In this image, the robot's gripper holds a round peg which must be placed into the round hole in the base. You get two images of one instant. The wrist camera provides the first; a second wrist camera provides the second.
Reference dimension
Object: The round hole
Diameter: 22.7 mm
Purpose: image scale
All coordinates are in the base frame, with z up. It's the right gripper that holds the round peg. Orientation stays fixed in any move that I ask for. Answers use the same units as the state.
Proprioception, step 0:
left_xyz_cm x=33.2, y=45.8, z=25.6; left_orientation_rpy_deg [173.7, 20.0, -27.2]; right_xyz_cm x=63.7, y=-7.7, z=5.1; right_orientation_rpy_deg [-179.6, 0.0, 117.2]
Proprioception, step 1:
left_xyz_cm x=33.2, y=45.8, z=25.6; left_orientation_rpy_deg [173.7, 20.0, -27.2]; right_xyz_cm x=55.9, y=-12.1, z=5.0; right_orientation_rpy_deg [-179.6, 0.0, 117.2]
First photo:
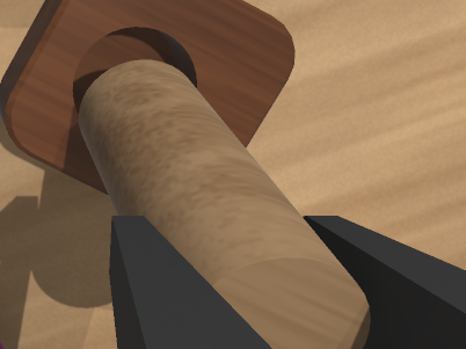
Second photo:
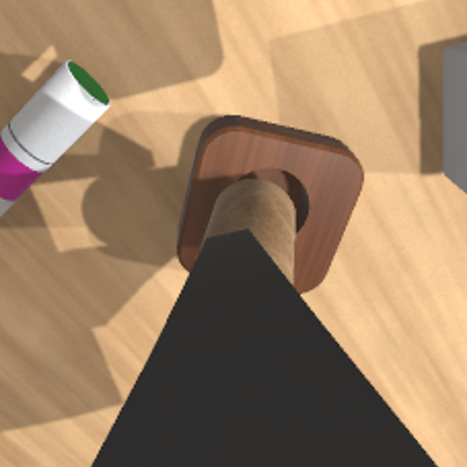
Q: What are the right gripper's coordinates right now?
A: x=55.9, y=-12.1, z=5.0
